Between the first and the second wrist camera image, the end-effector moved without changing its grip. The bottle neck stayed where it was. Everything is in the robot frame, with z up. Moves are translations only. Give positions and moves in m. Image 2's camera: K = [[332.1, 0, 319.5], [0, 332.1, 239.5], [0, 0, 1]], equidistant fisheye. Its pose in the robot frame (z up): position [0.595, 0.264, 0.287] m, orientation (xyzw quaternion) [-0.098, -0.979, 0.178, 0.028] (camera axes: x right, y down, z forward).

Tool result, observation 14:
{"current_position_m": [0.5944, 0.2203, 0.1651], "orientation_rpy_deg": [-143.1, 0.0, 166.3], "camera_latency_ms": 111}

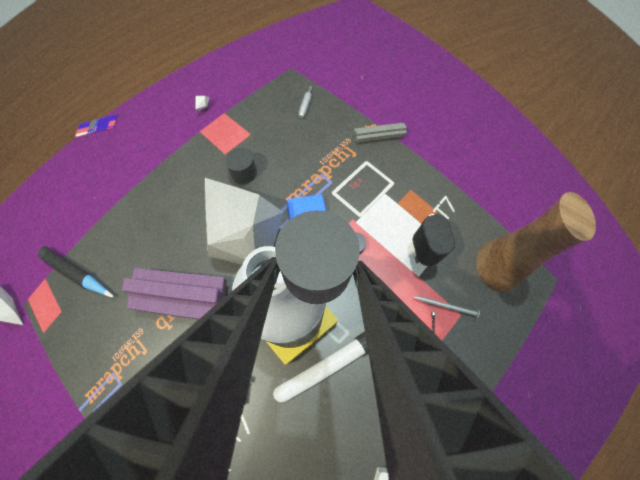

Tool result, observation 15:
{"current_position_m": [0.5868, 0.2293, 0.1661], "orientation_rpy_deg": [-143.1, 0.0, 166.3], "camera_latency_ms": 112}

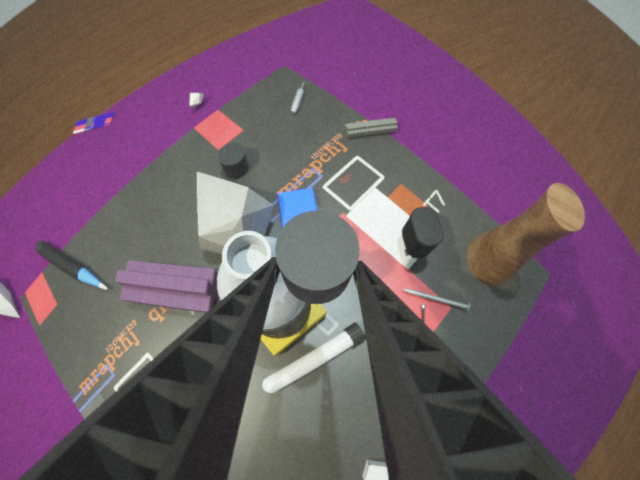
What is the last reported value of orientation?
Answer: [-143.1, 0.0, 166.3]
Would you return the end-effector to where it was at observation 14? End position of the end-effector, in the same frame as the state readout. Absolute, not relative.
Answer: [0.5944, 0.2203, 0.1651]
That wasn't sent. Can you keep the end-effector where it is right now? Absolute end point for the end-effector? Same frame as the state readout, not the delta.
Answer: [0.5868, 0.2293, 0.1661]
